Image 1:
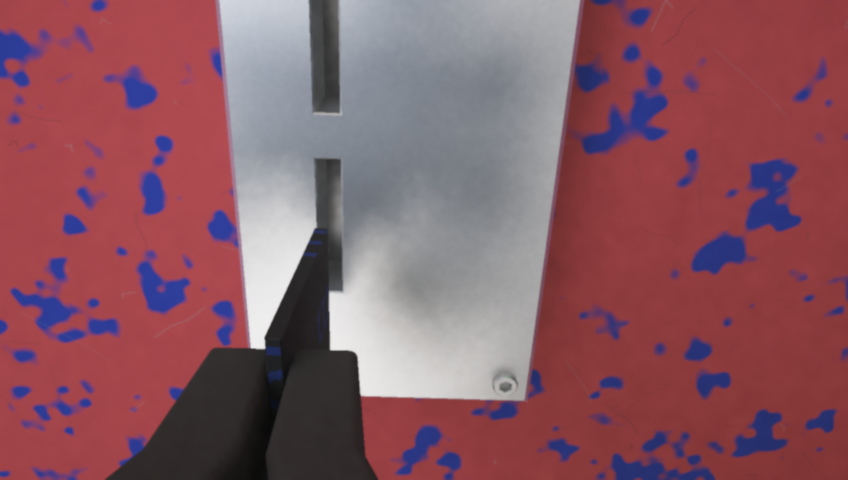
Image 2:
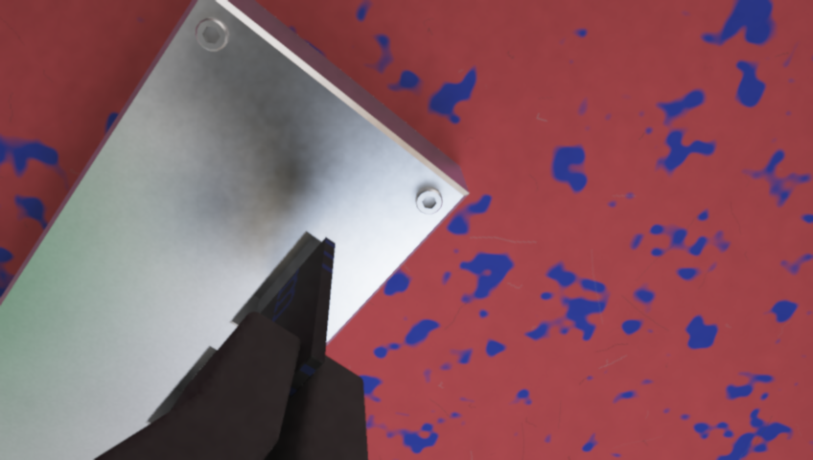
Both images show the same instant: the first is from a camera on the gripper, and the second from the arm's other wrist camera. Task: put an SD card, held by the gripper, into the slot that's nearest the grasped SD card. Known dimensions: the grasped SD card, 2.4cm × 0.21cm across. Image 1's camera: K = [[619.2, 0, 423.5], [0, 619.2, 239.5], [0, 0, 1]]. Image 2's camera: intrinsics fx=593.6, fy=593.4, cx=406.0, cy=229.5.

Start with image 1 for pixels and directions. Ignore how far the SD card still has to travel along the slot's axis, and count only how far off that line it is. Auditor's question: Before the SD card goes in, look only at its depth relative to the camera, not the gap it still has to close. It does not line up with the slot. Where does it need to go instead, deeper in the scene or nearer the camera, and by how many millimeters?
Nearer the camera, 7 mm
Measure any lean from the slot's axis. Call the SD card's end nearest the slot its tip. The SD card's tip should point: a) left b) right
a
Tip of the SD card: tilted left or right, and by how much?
Right by 1.8°
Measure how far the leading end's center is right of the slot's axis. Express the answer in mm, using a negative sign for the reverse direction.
2
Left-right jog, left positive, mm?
2 mm
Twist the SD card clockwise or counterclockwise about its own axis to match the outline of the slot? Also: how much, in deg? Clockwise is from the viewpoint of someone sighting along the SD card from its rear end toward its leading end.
0.0 degrees
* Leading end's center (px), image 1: (323, 291)
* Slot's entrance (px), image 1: (329, 228)
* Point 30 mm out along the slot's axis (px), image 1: (300, 317)
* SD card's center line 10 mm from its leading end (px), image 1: (312, 323)
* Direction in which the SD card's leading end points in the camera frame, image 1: [0.03, -0.42, 0.91]
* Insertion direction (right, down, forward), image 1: [-0.01, -0.42, 0.91]
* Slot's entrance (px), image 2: (276, 284)
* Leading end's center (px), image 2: (290, 285)
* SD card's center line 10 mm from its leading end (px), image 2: (283, 318)
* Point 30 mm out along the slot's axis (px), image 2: (245, 386)
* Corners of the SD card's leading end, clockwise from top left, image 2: (326, 236), (335, 242), (258, 331), (248, 326)
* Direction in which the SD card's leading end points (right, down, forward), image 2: [-0.06, -0.46, 0.89]
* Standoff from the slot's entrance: 10 mm
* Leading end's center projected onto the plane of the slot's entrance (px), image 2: (297, 259)
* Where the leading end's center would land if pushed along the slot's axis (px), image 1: (331, 264)
